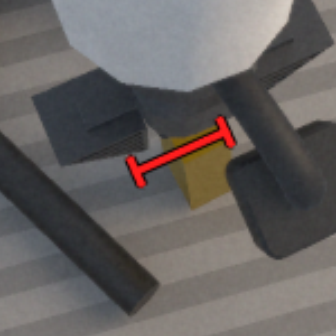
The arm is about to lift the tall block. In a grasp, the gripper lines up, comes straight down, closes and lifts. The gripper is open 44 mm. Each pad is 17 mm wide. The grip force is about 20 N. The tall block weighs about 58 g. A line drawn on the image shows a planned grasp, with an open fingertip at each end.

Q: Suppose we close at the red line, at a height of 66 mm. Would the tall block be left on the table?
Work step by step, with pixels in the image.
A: Open fingertips: [135, 171] and [225, 131]
Way in: clear.
The fingers overlap it by 28 mm from their tips.
Width at the pads: 25 mm
Once gripped, the pads press on it head-on.
Weight: about 58 g
Center of mass: [195, 149], 3 mm horizontally from the middle of where it's gripped
The pads can hold that.
Answer: No.
